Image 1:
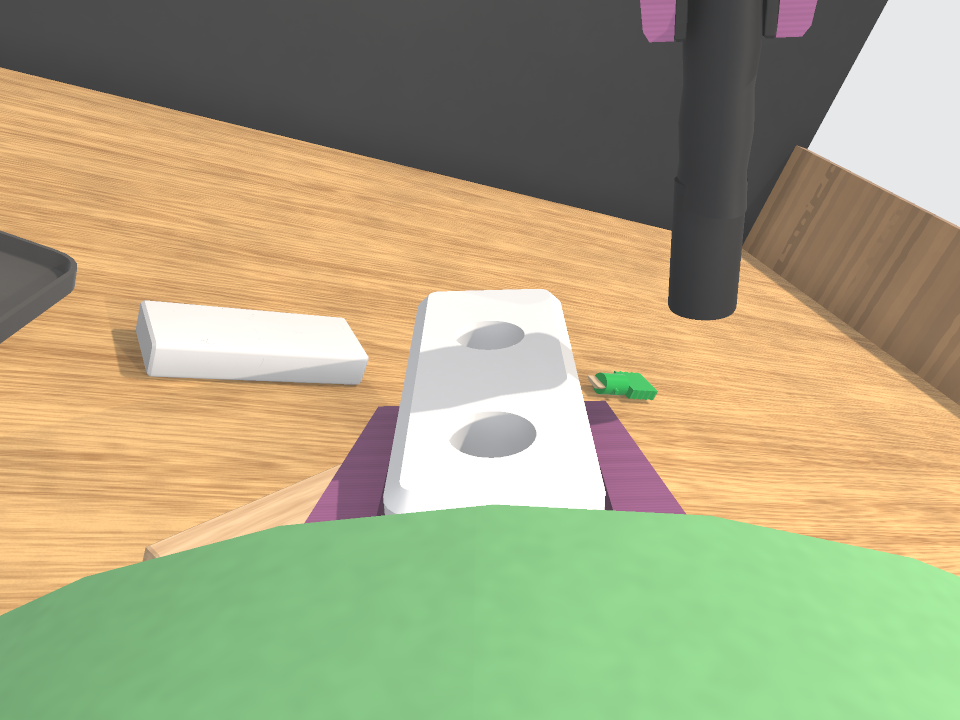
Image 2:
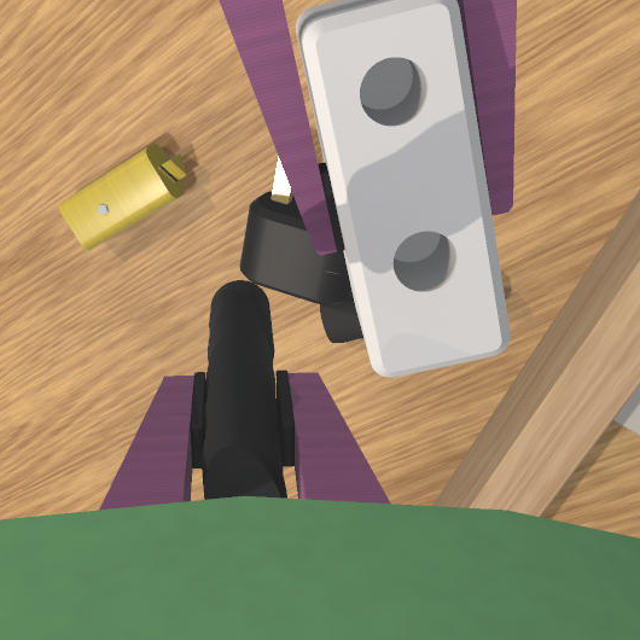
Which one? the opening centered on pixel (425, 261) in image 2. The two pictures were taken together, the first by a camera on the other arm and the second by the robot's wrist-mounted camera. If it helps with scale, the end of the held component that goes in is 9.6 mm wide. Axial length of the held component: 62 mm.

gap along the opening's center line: 0.4 cm
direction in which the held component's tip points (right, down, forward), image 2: [0.01, -0.37, 0.93]
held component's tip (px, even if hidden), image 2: (240, 307)
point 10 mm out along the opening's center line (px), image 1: (487, 271)
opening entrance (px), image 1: (489, 334)
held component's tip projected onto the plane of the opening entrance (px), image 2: (240, 299)
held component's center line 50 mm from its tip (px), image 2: (244, 458)
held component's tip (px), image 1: (701, 308)
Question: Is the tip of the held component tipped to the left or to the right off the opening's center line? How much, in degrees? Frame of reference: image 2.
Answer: left, 1.4 degrees
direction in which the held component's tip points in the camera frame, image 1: [0.05, 0.90, 0.44]
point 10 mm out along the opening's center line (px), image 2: (435, 281)
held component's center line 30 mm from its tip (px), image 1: (717, 93)
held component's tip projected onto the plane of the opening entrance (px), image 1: (699, 331)
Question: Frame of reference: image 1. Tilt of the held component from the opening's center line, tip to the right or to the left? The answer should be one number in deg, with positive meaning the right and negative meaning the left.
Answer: 1.4
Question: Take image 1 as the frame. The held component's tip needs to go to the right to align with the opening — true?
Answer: no
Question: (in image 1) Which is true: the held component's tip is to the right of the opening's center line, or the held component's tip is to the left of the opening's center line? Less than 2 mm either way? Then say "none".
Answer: right
